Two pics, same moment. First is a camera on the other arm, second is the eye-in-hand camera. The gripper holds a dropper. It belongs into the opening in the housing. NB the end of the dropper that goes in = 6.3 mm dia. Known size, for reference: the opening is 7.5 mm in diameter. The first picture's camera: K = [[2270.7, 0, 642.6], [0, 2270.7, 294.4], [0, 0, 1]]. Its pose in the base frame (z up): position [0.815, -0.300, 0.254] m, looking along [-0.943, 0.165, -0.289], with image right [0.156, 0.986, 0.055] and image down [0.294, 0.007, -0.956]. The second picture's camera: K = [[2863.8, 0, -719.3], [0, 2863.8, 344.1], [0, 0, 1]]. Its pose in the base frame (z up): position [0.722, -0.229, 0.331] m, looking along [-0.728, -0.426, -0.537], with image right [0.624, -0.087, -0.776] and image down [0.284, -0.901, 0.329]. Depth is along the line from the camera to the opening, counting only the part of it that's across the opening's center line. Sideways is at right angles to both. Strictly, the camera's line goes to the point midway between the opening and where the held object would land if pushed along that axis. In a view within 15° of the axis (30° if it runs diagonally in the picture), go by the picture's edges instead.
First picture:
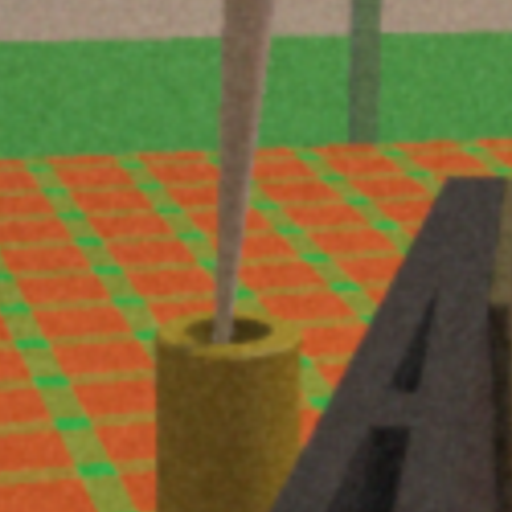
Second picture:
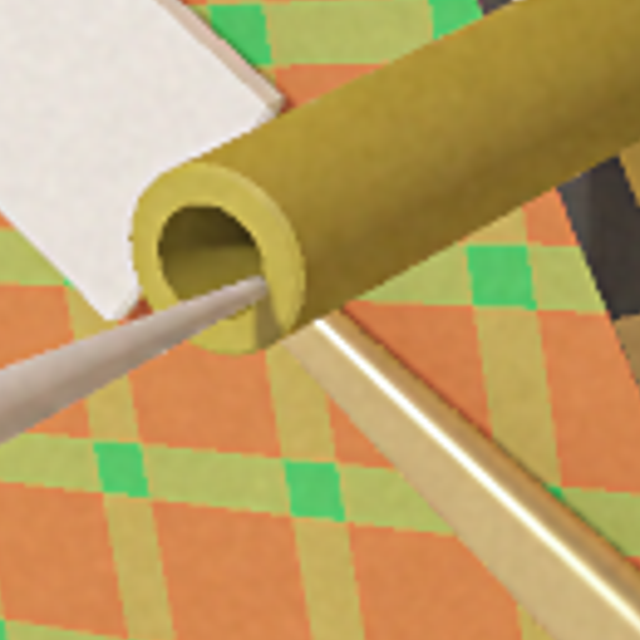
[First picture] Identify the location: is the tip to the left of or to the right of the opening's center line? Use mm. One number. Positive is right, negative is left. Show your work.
Tip at x=221, y=341, opening at x=228, y=330
Gap along the axis ≈ 0.2 mm
Pushed straight in, it lands at x=221, y=343
Its miss has a component of 7.1 px left
Scale that way ≈ 12.17 px/mm
Offset = 7.1 / 12.17 = 0.6 mm
=> -0.6
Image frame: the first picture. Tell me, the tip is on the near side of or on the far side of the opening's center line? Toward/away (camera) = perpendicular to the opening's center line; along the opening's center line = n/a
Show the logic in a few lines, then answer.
The first picture: tip at x=221, y=341, opening at x=228, y=330
The second picture: tip at x=258, y=287, opening at x=210, y=262
Let g be the gap along the axis, d the offset away from the first picture's camera, and s the offset to the right in the first picture
s ≈ -0.6 mm
In the first picture it looks -0.9 mm out along the axis: 0.95 g + 0.31 d = -0.9
In the second picture it looks 2.6 mm across the axis (down is positive): -0.61 d - 0.79 s = 2.6
Solving: g = 0.2 mm, d = -3.5 mm
=> near side
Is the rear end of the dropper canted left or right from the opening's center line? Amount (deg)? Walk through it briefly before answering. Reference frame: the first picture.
Tip at x=221, y=341
20 mm back along its center line: x=240, y=107
If it were straight, that would be at x=221, y=104
The difference has a component of 18.7 px right
At about 12.68 px/mm, that's 18.7 / 12.68 = 1.5 mm
Its rear end leans asin(1.5 / 20) = 4° that way, so its tip points left
=> 4° right
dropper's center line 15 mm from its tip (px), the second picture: x=109, y=355
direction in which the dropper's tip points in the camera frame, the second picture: [0.76, -0.27, 0.59]
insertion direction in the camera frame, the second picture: [0.78, -0.33, 0.54]
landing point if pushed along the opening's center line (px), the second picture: x=260, y=285
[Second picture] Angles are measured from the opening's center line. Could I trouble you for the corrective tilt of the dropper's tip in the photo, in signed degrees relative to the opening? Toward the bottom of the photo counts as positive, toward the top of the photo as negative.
-2°
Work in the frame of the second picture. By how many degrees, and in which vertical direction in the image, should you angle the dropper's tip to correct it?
2° up
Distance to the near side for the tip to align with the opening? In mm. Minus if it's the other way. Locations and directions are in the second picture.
-2.4
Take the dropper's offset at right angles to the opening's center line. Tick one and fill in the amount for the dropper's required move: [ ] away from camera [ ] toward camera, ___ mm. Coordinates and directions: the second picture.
Away from camera, 2.4 mm
